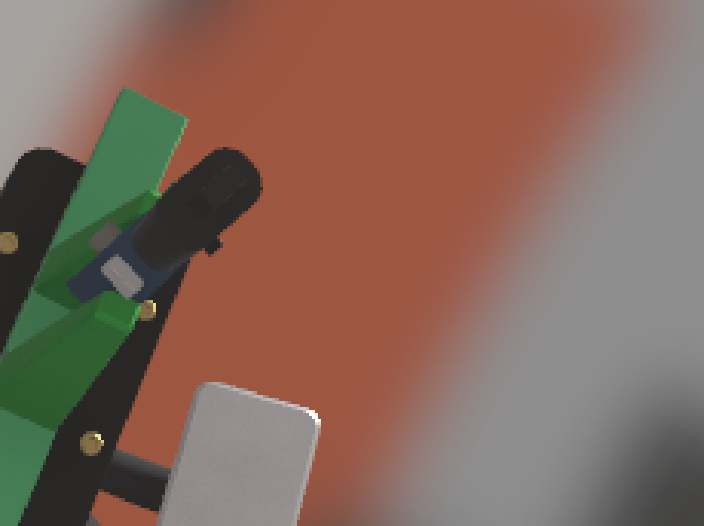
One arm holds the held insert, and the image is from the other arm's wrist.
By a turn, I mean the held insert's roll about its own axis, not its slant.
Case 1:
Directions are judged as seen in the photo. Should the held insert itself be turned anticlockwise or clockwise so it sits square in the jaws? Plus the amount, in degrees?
anticlockwise, 24 deg
